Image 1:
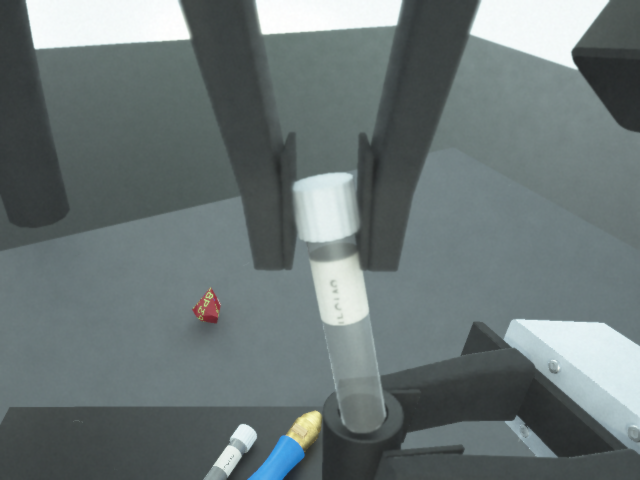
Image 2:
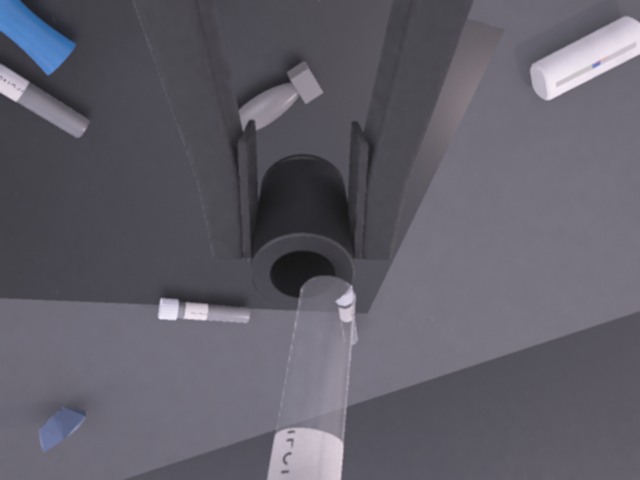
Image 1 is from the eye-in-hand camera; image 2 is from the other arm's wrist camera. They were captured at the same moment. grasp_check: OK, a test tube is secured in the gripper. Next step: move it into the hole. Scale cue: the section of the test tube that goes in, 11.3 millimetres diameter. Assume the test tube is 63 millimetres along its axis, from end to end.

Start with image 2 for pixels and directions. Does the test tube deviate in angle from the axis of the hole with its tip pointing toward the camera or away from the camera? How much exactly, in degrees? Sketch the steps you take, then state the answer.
Tip at x=328, y=291
30 mm back along its center line: x=309, y=436
If it were straight, that would be at x=335, y=425
The difference has a component of 13.7 px away from the camera
At about 3.26 px/mm, that's 13.7 / 3.26 = 4.2 mm
Its back end leans asin(4.2 / 30) = 8° that way, so its tip points toward the camera
Answer: Toward, 8 degrees
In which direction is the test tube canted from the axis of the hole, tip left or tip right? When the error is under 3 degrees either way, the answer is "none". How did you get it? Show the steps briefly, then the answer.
Tip at x=328, y=291
30 mm back along its center line: x=309, y=436
If it were straight, that would be at x=335, y=425
The difference has a component of 25.9 px left
At about 6.14 px/mm, that's 25.9 / 6.14 = 4.2 mm
Its back end leans asin(4.2 / 30) = 8° that way, so its tip points right
Answer: Right
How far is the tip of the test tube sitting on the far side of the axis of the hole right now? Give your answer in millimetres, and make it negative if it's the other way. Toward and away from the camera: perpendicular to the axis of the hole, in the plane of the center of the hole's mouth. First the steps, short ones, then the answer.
Image 2: tip at x=328, y=291, hole at x=302, y=275
Image 1: tip at x=364, y=419, hole at x=363, y=410
Let g be the gap along the axis, d the offset away from image 2's camera, and s the offset to the right in image 2
s ≈ 5.3 mm
In image 2 it looks 3.3 mm out along the axis: 0.69 g + 0.73 d - 0.03 s = 3.3
In image 1 it looks -2.1 mm out along the axis: 0.73 g - 0.32 d - 0.6 s = -2.1
Solving: g = 2.5 mm, d = 2.4 mm
Answer: 2.4
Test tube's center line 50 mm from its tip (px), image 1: x=331, y=237
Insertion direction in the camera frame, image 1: [0.00, 0.91, 0.41]
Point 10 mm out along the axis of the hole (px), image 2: x=302, y=311
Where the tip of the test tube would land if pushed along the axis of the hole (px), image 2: x=328, y=282
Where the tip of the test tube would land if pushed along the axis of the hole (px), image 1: x=363, y=426
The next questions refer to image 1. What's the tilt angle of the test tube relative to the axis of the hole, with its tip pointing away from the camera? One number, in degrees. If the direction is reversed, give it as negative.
-3
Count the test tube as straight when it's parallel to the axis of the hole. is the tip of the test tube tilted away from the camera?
no
